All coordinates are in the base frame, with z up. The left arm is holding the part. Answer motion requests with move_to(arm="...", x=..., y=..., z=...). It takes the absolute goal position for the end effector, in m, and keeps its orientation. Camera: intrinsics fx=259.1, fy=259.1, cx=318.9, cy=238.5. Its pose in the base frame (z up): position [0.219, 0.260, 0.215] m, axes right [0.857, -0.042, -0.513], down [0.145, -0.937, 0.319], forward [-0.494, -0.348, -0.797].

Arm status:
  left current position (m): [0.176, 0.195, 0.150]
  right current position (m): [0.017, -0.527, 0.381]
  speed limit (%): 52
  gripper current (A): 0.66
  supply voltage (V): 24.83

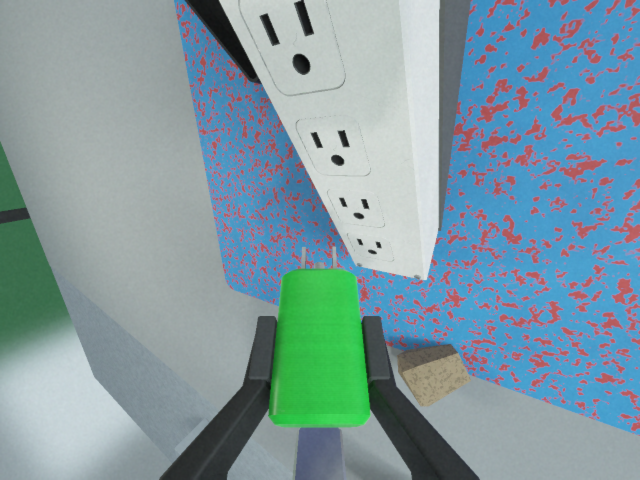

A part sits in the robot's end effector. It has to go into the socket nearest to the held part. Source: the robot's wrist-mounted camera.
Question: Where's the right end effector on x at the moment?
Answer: 0.017
